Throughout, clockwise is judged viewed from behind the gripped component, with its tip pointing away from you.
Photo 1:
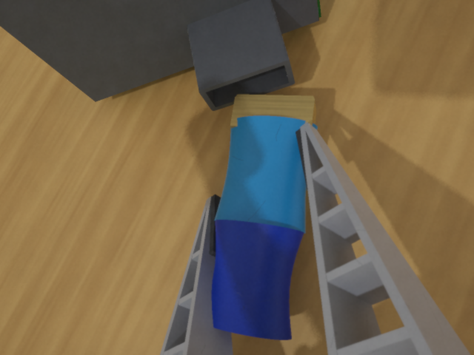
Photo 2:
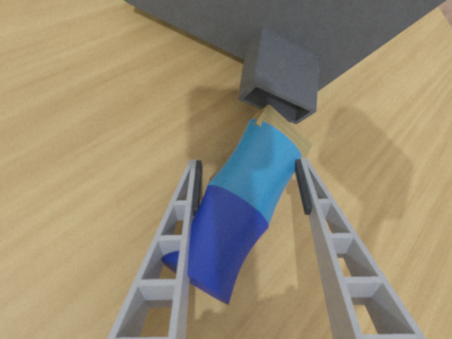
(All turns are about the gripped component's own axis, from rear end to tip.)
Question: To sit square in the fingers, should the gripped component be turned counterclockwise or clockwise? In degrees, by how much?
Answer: 30° counterclockwise
